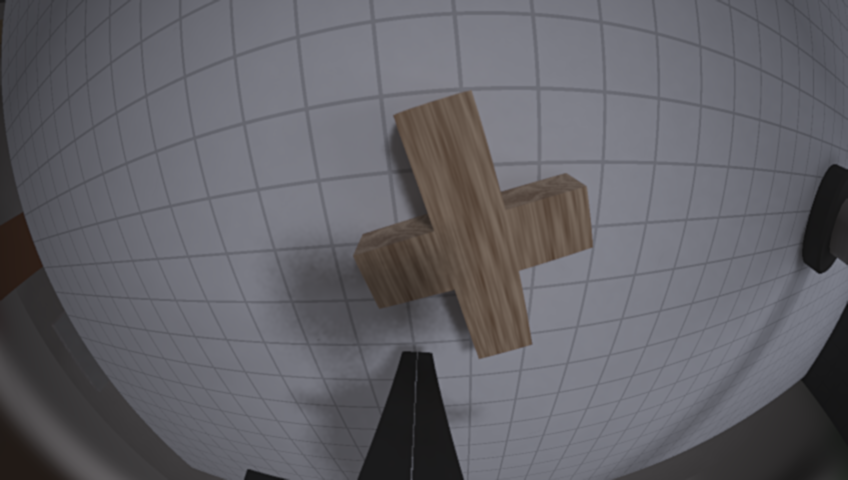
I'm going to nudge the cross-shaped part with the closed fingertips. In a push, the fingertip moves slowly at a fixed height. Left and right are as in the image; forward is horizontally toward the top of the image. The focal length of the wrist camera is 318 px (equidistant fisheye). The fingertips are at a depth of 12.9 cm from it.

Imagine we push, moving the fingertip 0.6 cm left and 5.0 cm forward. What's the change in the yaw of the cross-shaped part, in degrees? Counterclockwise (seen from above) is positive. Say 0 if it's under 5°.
-23

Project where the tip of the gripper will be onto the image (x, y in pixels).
(398, 250)

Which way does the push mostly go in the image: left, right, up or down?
up

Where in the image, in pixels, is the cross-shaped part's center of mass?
(475, 240)
